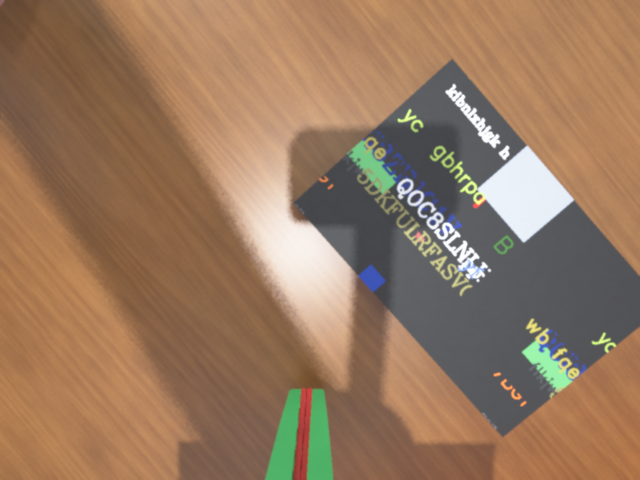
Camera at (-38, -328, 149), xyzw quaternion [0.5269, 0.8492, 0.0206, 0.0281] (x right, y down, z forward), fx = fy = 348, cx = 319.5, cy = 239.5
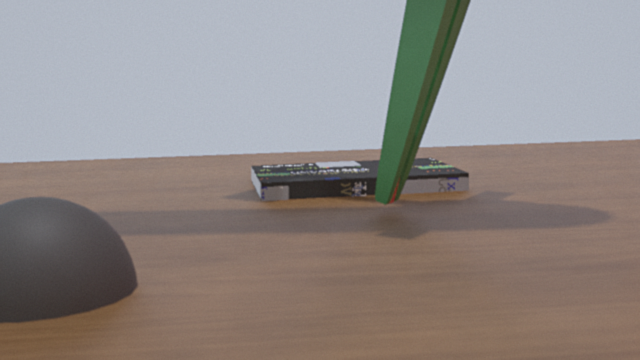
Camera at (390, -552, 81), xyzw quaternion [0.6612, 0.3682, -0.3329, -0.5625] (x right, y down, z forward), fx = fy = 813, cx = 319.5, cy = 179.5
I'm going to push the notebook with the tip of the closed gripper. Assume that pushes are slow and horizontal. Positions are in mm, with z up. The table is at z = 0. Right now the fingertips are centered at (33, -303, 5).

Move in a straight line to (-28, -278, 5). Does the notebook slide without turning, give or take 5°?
Yes.

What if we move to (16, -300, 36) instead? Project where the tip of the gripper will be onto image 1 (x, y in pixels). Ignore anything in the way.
(330, 400)

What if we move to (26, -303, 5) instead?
(314, 379)
